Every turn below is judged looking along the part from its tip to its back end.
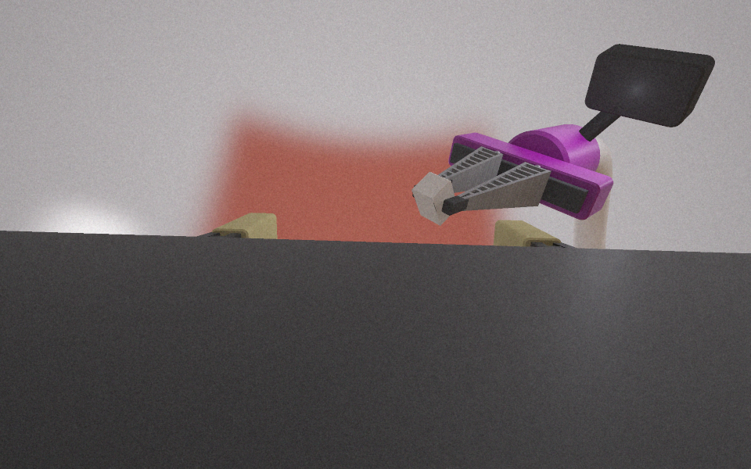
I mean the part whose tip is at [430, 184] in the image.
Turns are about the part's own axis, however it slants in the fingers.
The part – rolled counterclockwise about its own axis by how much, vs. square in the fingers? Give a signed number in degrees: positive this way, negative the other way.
-1
